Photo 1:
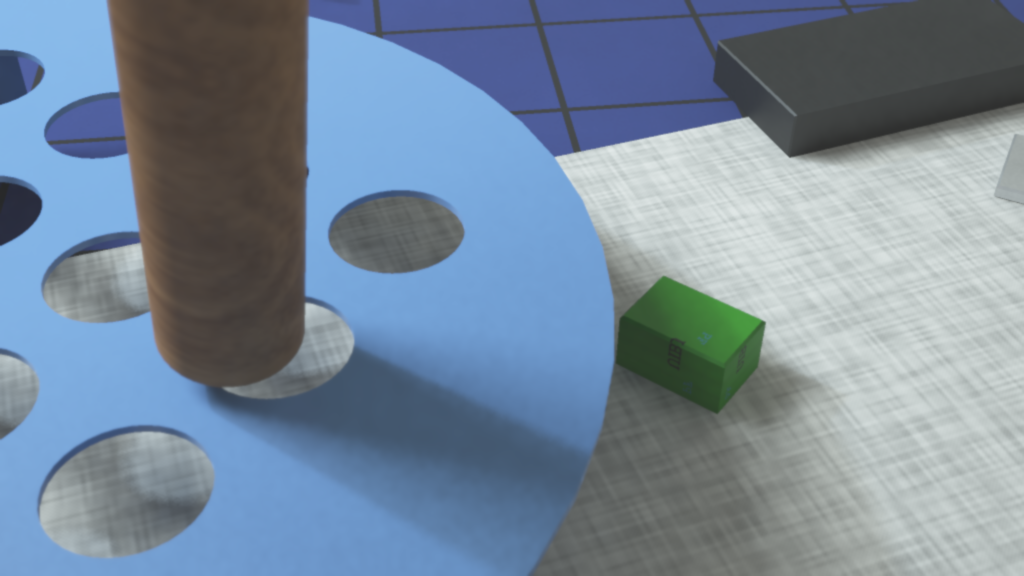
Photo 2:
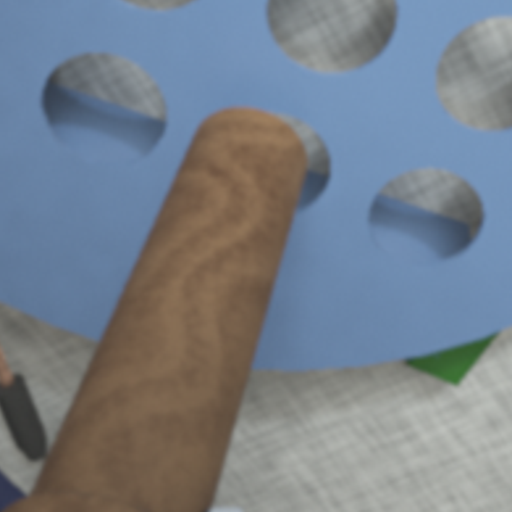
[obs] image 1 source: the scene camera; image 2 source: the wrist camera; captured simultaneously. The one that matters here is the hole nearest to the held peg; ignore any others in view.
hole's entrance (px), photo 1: [277, 344]
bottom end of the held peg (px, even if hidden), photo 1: [230, 334]
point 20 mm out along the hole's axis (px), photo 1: [262, 247]
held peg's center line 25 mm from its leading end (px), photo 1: [223, 228]
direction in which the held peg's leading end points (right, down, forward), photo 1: [-0.13, 0.63, 0.76]
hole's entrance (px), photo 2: [271, 167]
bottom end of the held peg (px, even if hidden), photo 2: [251, 150]
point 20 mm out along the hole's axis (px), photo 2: [264, 218]
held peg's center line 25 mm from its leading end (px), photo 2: [221, 233]
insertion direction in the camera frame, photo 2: [-0.02, -0.51, 0.86]
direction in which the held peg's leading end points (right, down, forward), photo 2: [0.13, -0.62, 0.77]
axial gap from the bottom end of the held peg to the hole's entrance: 0.004 m
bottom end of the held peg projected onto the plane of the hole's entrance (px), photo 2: [253, 140]
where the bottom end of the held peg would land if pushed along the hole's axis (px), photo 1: [234, 354]
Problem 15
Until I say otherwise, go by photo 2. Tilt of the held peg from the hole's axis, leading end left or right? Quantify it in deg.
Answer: right, 7°
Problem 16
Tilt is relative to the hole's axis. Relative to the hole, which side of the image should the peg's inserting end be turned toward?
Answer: Left
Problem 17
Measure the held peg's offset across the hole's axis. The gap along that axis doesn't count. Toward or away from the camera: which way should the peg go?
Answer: Away from the camera
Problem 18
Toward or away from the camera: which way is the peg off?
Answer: Toward the camera
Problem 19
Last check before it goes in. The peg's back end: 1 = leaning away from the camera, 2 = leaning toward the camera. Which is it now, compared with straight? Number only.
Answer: 1
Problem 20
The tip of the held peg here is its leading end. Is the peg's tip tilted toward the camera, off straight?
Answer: Yes.
